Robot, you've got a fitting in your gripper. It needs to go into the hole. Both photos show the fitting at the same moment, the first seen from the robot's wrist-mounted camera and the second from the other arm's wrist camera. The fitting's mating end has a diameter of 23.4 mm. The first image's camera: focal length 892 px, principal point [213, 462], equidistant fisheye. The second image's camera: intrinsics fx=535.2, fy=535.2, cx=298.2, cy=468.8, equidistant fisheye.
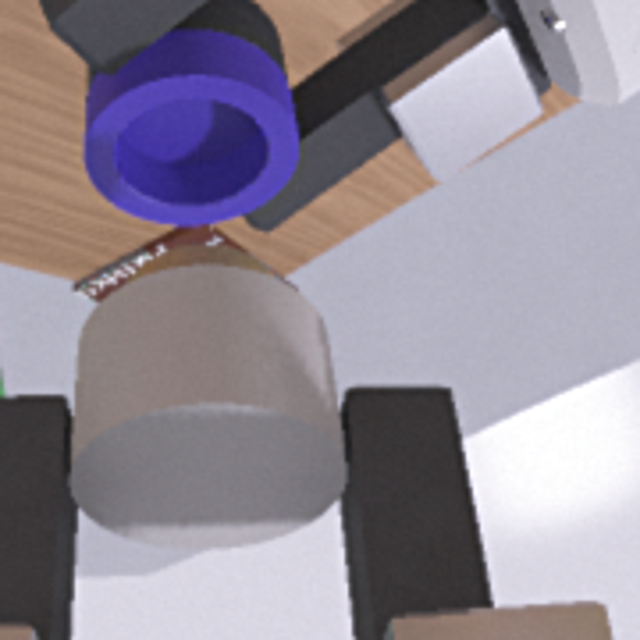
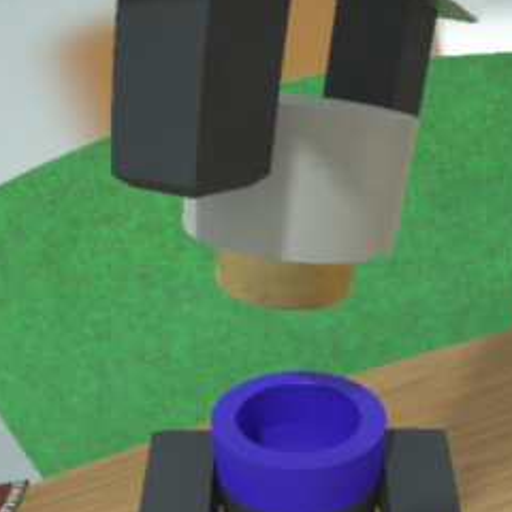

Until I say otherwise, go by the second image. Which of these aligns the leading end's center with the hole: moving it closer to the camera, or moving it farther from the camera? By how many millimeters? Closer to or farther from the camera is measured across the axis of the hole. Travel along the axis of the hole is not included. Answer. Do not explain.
1.5 mm closer

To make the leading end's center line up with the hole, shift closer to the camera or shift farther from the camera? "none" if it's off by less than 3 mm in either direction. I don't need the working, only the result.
none

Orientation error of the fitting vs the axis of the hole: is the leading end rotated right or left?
Left

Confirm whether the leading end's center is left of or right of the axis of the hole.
Left

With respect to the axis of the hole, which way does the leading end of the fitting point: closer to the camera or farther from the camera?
Farther
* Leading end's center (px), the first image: [201, 299]
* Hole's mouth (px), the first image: [191, 156]
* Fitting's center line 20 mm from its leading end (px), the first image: [205, 411]
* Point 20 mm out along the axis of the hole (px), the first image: [197, 253]
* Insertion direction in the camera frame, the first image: [-0.06, -0.90, 0.43]
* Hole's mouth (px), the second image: [298, 413]
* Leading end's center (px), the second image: [282, 282]
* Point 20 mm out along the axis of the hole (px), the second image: [298, 318]
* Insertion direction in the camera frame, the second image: [0.01, 0.77, 0.64]
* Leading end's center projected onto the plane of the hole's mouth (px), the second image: [285, 409]
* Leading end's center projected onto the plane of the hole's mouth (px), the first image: [193, 169]

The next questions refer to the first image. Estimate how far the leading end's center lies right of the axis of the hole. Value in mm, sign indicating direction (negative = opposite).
0.1
